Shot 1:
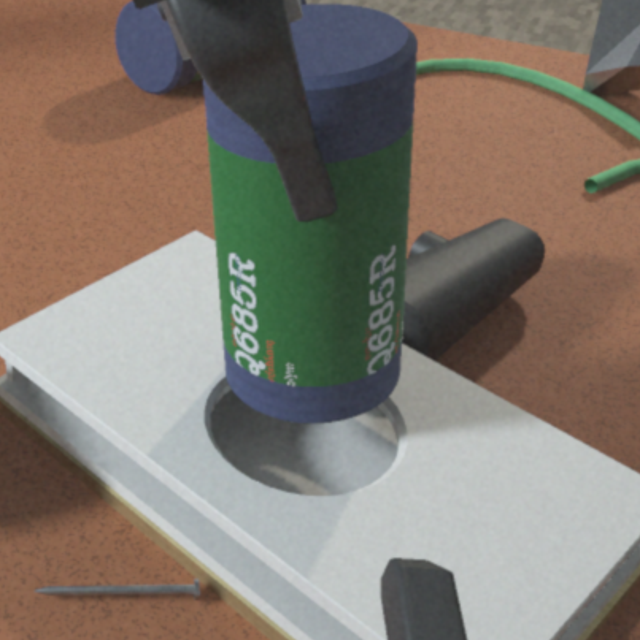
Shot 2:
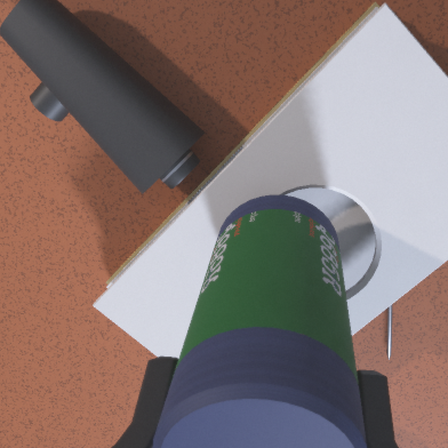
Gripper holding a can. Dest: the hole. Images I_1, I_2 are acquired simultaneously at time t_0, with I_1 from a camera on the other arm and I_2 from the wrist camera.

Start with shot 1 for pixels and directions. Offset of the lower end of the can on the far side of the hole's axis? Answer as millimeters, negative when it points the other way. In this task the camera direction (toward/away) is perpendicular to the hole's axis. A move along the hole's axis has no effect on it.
14.2
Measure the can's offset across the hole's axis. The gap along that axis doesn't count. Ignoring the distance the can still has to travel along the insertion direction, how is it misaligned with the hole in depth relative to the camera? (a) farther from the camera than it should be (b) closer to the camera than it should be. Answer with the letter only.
a
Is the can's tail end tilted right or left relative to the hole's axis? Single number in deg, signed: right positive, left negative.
-7
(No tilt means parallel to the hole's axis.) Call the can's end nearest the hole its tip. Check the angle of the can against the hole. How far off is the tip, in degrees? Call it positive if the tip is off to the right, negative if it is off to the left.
+7°
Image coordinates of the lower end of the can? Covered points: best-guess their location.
(311, 370)
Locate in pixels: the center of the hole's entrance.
(304, 421)
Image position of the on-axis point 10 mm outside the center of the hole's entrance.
(308, 392)
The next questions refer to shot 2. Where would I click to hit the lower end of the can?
(277, 248)
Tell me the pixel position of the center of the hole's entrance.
(314, 249)
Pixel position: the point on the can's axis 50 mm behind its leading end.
(270, 334)
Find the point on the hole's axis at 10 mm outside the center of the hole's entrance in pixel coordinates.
(315, 260)
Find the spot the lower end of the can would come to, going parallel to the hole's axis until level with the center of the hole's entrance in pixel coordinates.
(278, 242)
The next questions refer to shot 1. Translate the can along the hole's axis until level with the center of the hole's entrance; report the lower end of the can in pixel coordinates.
(308, 386)
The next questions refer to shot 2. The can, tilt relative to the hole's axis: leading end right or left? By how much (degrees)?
right, 1°
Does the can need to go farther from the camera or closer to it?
Farther from the camera, by 3.1 mm.
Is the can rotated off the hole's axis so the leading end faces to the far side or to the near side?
near side
